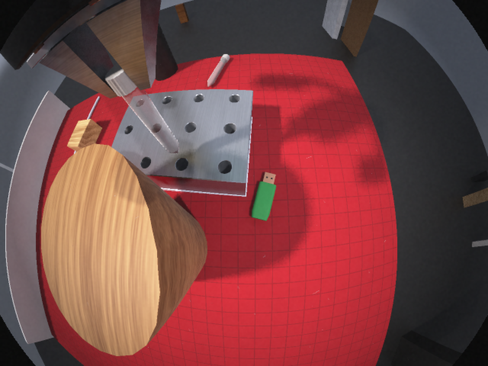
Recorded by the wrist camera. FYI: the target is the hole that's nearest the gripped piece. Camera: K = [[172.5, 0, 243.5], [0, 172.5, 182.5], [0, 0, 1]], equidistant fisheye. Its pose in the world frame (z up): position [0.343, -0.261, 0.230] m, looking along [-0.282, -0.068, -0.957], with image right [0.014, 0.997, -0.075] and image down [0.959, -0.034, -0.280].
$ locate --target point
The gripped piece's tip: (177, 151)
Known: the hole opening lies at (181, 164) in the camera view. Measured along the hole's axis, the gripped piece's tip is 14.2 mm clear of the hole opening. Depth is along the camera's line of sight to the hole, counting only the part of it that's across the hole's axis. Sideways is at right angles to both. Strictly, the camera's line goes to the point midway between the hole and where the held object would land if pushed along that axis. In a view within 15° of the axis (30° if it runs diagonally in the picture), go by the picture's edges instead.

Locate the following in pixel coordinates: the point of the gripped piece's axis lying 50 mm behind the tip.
(149, 115)

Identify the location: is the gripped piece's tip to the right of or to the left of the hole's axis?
Right

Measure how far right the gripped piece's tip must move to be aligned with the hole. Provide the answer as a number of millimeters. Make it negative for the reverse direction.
-3.6

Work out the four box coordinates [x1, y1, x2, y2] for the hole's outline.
[175, 158, 187, 170]

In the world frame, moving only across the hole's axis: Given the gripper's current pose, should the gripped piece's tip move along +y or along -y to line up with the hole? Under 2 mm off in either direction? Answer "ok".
ok

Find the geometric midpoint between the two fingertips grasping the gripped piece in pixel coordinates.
(132, 88)

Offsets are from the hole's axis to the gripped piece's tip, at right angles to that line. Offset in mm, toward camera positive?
-3.6 mm

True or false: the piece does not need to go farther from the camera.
True

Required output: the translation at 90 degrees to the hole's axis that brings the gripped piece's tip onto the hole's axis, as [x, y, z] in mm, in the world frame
[5.1, -0.3, 0.0]

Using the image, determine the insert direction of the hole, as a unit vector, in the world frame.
[-0.01, -0.07, -1.00]

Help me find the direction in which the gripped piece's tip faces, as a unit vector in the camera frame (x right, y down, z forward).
[0.00, 0.27, 0.96]

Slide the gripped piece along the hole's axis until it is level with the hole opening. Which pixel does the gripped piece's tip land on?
(182, 158)

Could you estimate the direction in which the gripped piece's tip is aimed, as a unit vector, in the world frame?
[-0.01, -0.07, -1.00]

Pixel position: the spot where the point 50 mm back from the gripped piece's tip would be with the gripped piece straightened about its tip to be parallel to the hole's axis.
(149, 115)

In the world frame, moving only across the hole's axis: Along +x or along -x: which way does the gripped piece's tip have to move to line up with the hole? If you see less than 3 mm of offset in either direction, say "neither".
+x
